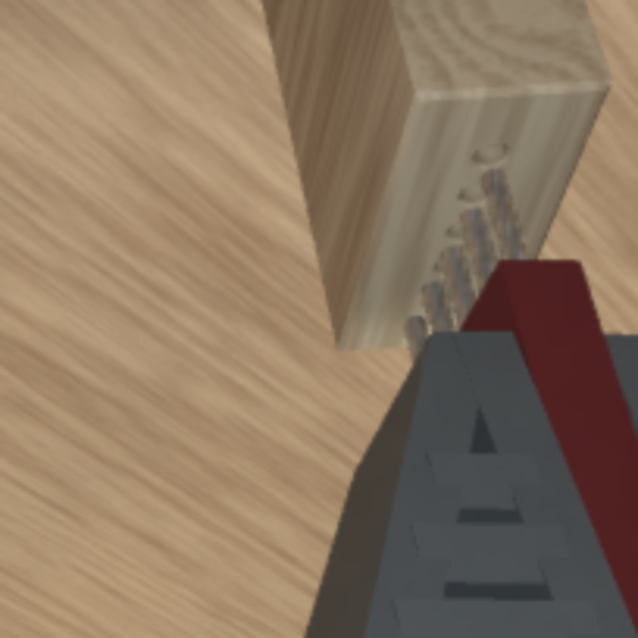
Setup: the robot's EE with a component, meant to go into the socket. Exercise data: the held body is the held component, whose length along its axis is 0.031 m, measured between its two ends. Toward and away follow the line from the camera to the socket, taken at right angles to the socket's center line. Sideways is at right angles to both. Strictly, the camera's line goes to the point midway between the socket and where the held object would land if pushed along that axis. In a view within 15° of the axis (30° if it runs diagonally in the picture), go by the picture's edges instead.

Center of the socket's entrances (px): [463, 231]
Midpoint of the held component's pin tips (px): [451, 253]
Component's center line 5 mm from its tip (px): [468, 318]
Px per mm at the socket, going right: 17.0
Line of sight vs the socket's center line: 53°
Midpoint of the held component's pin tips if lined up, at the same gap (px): [476, 279]
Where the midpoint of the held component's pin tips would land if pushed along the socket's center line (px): [438, 205]

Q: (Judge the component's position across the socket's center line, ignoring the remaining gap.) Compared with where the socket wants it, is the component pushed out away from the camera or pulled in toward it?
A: Pulled in

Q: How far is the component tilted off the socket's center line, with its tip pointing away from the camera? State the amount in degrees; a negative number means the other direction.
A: 0

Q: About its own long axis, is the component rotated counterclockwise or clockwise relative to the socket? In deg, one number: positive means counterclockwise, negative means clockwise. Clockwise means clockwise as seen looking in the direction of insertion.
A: -6

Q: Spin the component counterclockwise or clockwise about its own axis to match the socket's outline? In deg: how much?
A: Counterclockwise, 6°
